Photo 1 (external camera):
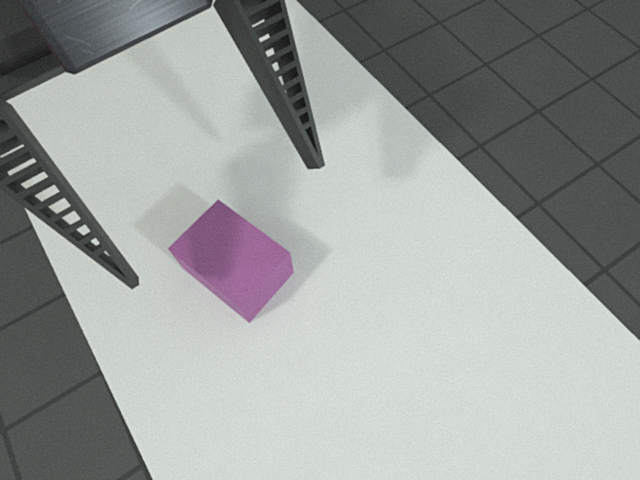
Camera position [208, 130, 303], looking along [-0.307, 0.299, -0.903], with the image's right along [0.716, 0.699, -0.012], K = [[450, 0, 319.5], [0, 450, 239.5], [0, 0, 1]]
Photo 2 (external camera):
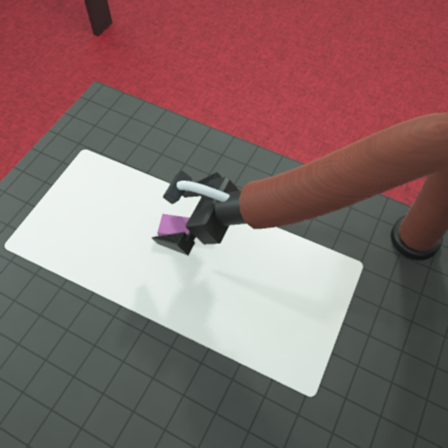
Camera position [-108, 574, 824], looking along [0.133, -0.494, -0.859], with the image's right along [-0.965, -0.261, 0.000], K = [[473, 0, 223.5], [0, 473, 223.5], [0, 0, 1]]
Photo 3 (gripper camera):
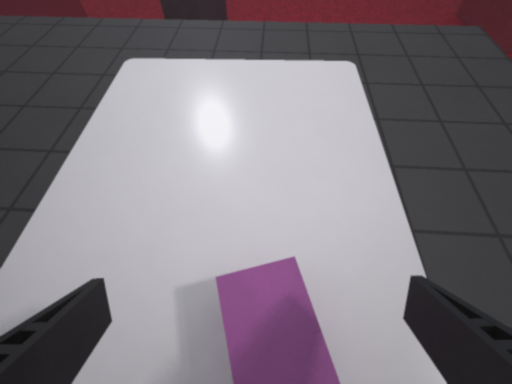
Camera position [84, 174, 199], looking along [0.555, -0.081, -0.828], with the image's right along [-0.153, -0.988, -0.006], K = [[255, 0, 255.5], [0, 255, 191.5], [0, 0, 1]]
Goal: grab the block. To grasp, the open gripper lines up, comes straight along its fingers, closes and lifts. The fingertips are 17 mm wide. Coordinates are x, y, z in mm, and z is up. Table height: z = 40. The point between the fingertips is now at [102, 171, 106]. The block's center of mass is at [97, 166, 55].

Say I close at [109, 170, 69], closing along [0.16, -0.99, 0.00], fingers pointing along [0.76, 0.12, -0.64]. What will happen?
It's held firmly, and lifts cleanly.
